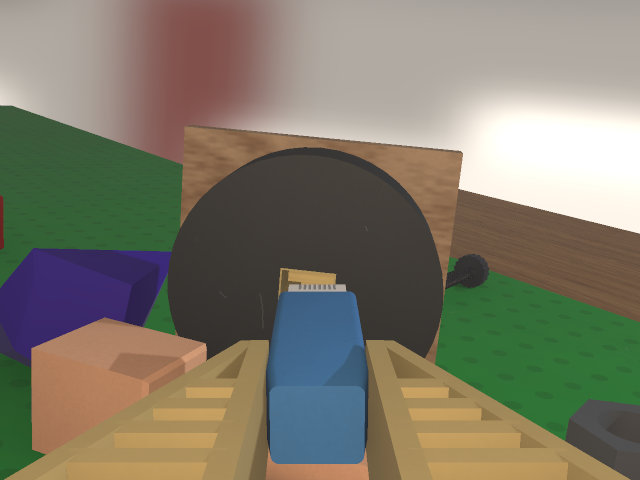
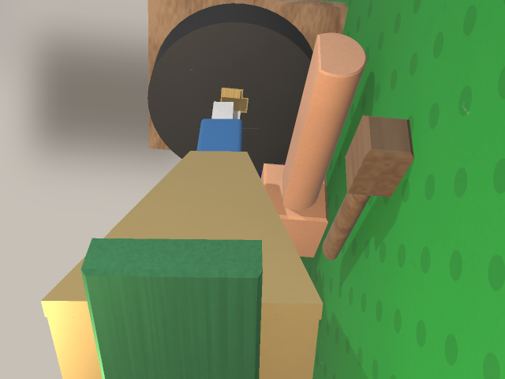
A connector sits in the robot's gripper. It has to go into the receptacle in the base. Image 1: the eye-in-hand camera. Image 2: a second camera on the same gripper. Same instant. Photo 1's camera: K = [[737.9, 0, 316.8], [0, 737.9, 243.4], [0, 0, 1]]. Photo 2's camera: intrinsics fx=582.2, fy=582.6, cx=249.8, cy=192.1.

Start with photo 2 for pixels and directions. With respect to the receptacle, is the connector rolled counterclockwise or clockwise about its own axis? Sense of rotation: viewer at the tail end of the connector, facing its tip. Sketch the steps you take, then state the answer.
Across its tip, its midline runs from (210, 117) to (236, 117)
Matched to the receptacle, that would run from (210, 115) to (236, 118)
So it's rolled about 5° counterclockwise
Answer: Counterclockwise
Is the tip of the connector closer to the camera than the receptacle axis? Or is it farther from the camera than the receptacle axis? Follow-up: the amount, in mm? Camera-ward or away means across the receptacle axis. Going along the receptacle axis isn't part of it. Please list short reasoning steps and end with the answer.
Photo 2: tip at (223, 117), receptacle at (231, 104)
Photo 1: tip at (317, 299), receptacle at (306, 287)
Let g be the gap along the axis, d the offset away from photo 2's camera, and s the offset to the right in photo 2
s ≈ -2.2 mm
In photo 2 it looks 4.5 mm out along the axis: 0.5 g + 0.86 d + 0.01 s = 4.5
In photo 1 it looks 2.9 mm across the axis (right is positive): -0.96 d + 0.26 s = 2.9
Solving: g = 15.3 mm, d = -3.6 mm
Answer: 3.6 mm closer
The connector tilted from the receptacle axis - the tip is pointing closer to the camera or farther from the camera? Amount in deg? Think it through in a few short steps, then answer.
Tip at (223, 117)
20 mm back along its center line: (221, 146)
If it were straight, that would be at (221, 150)
The difference has a component of 4.6 px closer to the camera
At about 2.66 px/mm, that's 4.6 / 2.66 = 1.7 mm
Its tail end leans asin(1.7 / 20) = 5° that way, so its tip points farther from the camera
Answer: 5° farther
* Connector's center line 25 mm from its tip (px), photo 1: (317, 342)
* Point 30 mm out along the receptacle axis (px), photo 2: (228, 151)
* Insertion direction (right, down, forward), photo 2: [0.00, -0.63, 0.78]
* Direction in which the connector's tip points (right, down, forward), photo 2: [0.00, -0.56, 0.83]
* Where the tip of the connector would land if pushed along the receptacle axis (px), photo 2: (225, 94)
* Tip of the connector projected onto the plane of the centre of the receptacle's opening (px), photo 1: (323, 279)
